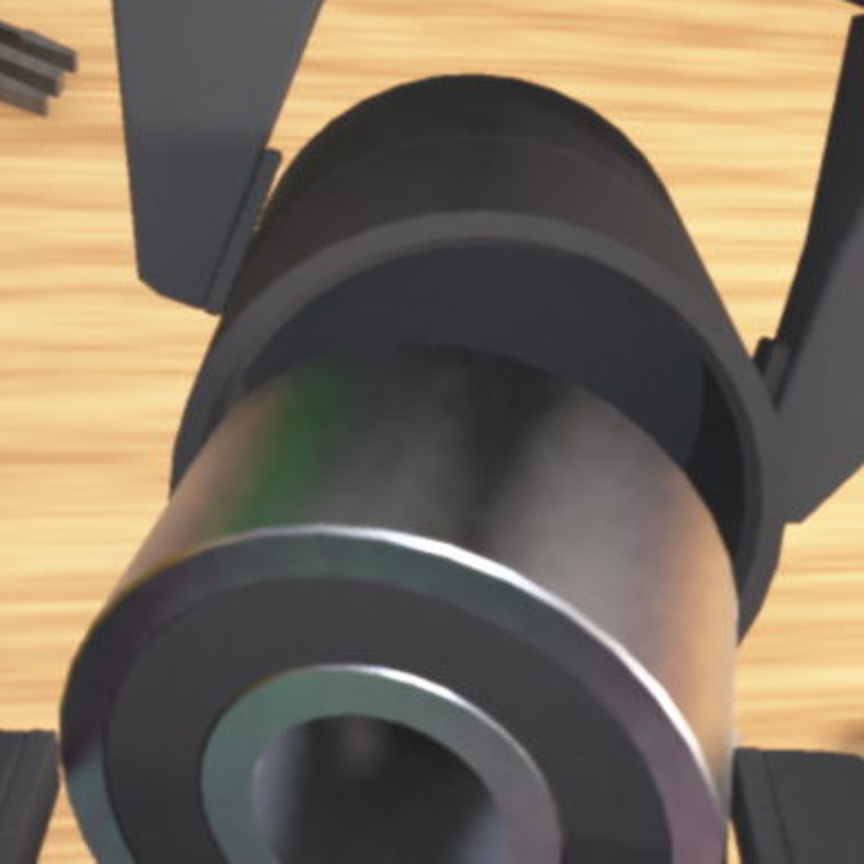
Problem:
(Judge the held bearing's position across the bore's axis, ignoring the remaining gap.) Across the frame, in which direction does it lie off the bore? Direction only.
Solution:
left
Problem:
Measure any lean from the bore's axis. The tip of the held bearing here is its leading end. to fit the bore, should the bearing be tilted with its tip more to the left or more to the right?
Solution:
left
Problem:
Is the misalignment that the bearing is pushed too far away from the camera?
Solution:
Yes
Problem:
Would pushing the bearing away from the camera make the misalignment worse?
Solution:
Yes
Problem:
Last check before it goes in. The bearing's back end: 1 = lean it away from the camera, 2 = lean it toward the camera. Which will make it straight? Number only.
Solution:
2
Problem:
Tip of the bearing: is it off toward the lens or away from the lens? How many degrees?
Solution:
Toward the lens, 8°
